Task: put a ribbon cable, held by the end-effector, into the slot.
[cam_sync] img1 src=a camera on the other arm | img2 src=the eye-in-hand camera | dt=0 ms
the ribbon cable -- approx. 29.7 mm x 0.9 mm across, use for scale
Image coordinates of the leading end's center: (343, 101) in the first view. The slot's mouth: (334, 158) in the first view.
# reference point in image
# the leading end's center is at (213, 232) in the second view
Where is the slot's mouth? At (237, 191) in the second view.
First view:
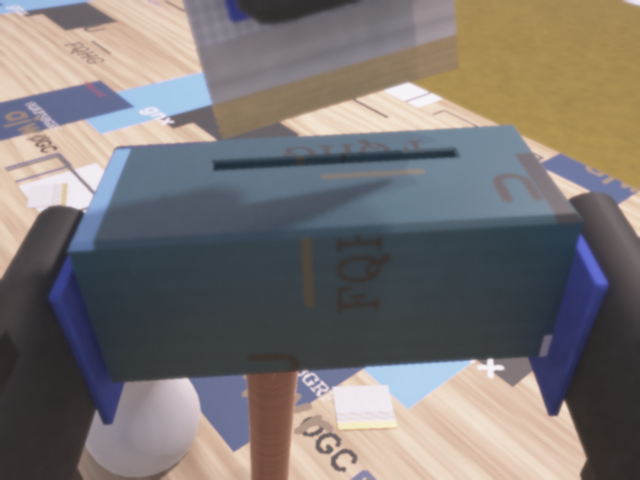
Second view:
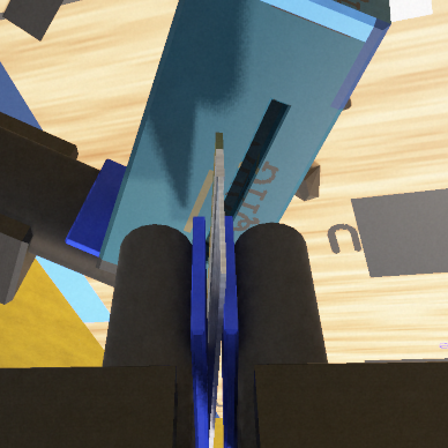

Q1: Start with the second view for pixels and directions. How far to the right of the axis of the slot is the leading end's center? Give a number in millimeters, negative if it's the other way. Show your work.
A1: Leading end at (213, 232), slot at (237, 191)
Gap along the axis ≈ 8.6 mm
Pushed straight in, it lands at (221, 191)
Its miss has a component of 15.9 px to the left
Scale that way ≈ 7.05 px/mm
Offset = 15.9 / 7.05 = 2.3 mm
So: -2.3
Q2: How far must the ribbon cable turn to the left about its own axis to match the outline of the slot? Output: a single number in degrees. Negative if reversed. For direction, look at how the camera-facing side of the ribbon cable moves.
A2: -16
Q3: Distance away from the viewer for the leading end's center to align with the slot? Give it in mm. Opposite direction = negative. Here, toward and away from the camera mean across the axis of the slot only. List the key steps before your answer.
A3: The second view: leading end at (213, 232), slot at (237, 191)
The first view: leading end at (343, 101), slot at (334, 158)
Let g be the gap along the axis, d the offset away from the second view's camera, and s the offset to the right in the second view
s ≈ -2.3 mm
In the second view it looks 5.9 mm out along the axis: 0.64 g + 0.77 d + 0.01 s = 5.9
In the first view it looks 1.2 mm across the axis (right is positive): 0.96 d - 0.27 s = 1.2
Solving: g = 8.5 mm, d = 0.6 mm
So: -0.6
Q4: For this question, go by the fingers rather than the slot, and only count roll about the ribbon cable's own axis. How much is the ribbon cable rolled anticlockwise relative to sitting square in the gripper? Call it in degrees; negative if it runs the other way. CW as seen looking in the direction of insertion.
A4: -3
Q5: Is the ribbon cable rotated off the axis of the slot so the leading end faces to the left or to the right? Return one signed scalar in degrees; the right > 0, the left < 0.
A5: -7
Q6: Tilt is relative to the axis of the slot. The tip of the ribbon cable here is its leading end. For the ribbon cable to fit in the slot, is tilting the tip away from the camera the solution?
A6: No
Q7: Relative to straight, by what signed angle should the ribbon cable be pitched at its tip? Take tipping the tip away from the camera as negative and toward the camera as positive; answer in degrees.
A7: +8°
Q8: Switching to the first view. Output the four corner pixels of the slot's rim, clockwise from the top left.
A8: (213, 161), (453, 148), (458, 156), (211, 169)
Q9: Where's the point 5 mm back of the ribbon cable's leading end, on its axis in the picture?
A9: (336, 58)
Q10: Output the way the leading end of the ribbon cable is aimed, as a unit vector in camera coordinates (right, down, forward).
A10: [0.19, 0.84, 0.50]
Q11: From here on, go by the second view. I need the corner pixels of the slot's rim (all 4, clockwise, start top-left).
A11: (271, 100), (288, 106), (210, 263), (197, 259)
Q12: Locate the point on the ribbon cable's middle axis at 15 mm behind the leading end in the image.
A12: (214, 307)
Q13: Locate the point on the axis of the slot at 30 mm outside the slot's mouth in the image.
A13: (208, 360)
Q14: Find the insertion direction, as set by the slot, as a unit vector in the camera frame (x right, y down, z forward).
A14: [0.14, -0.72, 0.68]
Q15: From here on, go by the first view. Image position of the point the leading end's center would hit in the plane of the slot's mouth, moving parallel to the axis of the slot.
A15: (344, 166)
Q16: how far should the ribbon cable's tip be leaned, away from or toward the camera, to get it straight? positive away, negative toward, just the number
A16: +5°
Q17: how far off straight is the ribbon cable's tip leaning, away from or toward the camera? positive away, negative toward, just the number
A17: -5°
